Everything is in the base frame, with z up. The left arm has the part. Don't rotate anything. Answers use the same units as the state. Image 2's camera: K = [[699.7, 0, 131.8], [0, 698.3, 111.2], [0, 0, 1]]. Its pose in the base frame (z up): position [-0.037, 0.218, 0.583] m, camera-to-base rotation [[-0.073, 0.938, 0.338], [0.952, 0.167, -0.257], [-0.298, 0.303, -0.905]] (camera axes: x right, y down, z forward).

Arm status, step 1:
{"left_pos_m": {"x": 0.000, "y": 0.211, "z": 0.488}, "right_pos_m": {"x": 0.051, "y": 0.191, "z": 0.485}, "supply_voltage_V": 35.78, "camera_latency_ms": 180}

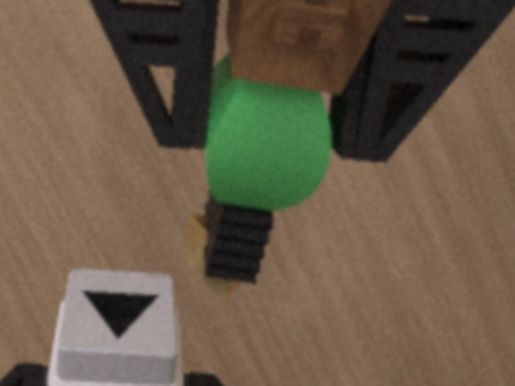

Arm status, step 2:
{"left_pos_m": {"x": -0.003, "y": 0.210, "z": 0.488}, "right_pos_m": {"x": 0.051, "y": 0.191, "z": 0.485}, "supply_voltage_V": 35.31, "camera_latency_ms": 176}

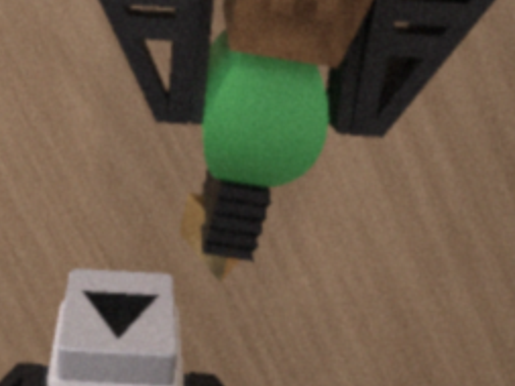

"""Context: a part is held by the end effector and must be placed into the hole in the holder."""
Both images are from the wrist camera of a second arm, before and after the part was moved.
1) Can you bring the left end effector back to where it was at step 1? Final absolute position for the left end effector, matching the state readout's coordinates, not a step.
{"x": 0.000, "y": 0.211, "z": 0.488}

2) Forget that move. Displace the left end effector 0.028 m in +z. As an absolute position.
{"x": -0.003, "y": 0.210, "z": 0.516}

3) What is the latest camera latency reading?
176 ms
